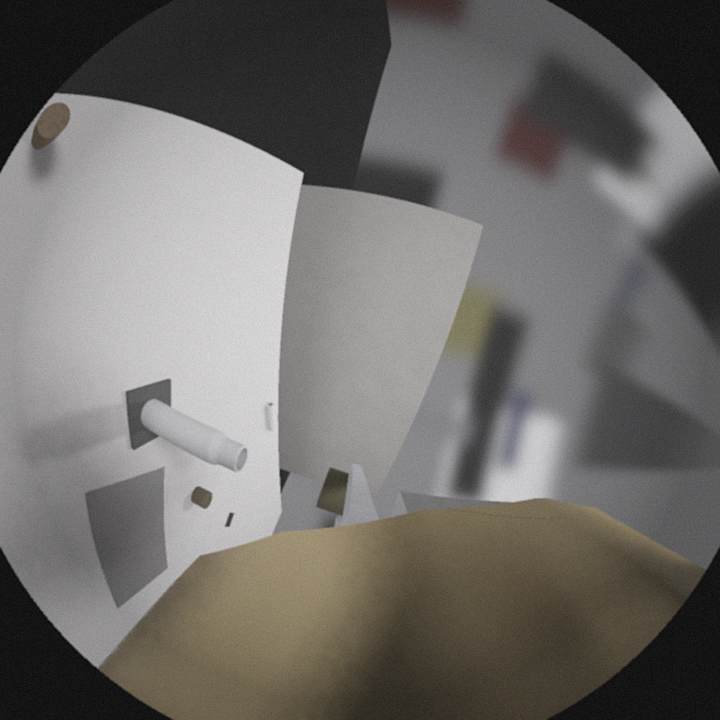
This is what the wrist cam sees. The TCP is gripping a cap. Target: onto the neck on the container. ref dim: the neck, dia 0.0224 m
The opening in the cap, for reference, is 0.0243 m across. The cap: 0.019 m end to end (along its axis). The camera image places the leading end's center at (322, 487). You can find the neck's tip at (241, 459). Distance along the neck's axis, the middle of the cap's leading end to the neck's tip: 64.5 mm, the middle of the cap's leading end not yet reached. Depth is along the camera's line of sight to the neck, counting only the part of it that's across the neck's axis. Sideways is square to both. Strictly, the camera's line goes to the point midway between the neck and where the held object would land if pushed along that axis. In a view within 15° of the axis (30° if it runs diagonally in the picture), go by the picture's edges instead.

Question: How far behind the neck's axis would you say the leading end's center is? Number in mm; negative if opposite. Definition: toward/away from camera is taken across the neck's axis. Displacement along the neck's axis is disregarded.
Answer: -25

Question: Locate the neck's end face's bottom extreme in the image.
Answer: (237, 472)

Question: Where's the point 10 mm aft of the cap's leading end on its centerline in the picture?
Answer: (338, 492)

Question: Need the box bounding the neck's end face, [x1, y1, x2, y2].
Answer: [234, 445, 248, 472]

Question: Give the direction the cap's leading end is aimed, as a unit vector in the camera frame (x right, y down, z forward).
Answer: [-0.95, -0.31, 0.05]

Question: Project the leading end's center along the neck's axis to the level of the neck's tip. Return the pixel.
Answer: (229, 453)
